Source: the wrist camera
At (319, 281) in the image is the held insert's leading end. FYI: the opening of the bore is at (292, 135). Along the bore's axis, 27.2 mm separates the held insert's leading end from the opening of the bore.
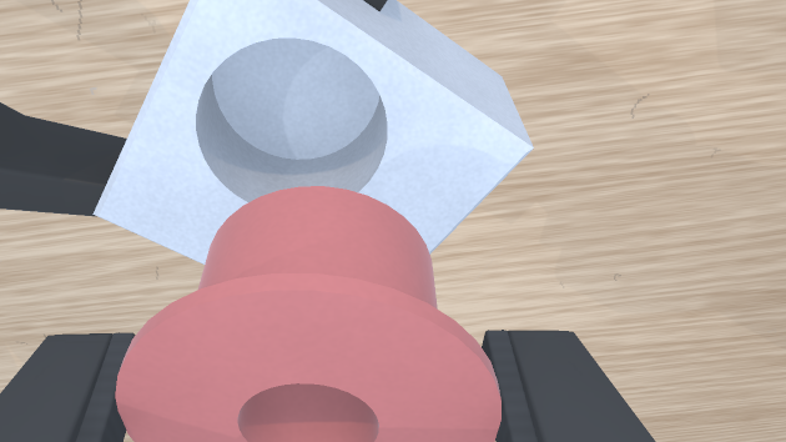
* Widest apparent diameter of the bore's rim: 193 px
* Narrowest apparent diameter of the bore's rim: 174 px
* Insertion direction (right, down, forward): [0.00, -0.70, 0.71]
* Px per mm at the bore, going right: 6.7
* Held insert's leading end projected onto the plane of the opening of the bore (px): (322, 165)
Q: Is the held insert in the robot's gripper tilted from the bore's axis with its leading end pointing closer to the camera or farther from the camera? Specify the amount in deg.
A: Closer, 1°
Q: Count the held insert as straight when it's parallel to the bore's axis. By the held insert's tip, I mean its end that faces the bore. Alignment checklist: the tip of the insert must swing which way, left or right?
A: left
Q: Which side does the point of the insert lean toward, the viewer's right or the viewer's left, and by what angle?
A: The viewer's right, 2°
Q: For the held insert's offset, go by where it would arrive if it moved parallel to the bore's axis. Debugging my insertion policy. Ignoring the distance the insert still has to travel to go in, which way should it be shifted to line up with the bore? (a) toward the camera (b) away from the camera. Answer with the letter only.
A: a
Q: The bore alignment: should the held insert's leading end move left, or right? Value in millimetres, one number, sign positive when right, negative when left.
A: -4.9
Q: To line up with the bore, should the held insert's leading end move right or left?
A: Left
